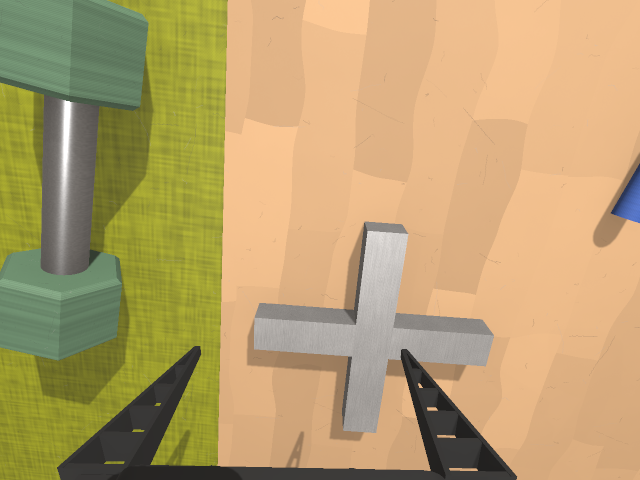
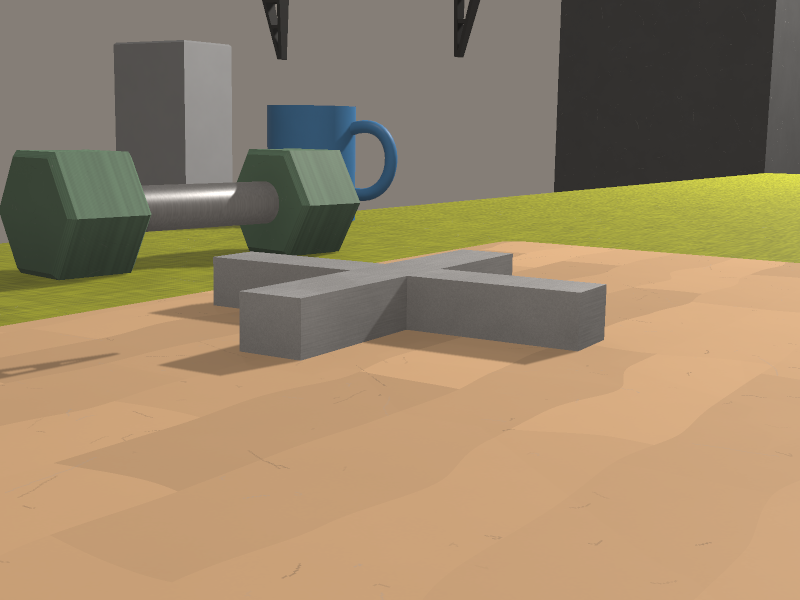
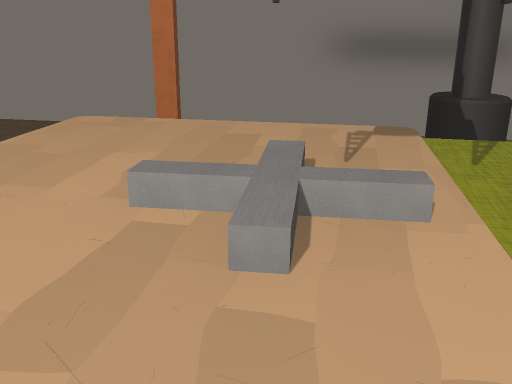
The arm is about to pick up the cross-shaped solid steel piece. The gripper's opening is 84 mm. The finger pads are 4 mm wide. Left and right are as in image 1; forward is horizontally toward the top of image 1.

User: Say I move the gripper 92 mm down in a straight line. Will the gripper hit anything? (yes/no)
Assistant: yes
